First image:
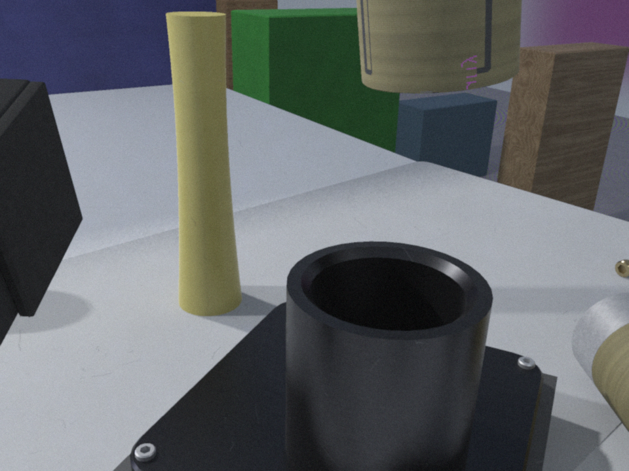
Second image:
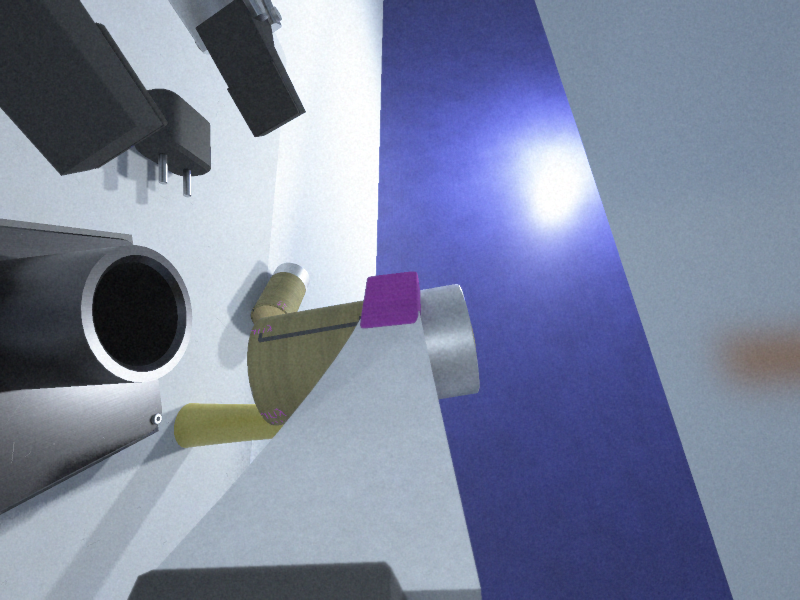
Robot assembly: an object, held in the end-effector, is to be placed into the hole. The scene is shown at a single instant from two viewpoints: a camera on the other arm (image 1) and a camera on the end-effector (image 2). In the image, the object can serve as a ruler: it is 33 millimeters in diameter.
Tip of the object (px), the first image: [438, 75]
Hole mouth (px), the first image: [388, 283]
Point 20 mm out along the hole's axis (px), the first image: [395, 195]
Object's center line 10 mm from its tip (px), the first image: [437, 27]
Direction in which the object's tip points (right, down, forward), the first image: [0.10, 0.90, 0.43]
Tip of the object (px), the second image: [271, 370]
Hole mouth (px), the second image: [146, 313]
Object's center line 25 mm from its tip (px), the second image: [350, 357]
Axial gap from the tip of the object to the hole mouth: 41 mm
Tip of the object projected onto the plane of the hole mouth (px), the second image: [152, 378]
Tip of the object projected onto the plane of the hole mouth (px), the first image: [420, 247]
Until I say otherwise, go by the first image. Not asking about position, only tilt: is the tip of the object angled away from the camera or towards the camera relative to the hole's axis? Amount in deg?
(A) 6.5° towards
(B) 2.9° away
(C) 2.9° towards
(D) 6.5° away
B
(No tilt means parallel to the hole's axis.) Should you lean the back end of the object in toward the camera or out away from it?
away
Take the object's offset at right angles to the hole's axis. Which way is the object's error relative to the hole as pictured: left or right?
Right
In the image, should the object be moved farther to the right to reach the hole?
No
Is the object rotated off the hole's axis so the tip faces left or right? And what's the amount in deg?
6.9° right
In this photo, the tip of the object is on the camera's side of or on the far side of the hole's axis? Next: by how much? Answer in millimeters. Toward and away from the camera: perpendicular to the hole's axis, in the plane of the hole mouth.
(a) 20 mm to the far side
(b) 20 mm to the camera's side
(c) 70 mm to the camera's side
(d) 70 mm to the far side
a
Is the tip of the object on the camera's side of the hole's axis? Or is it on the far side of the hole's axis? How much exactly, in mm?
20 mm to the far side
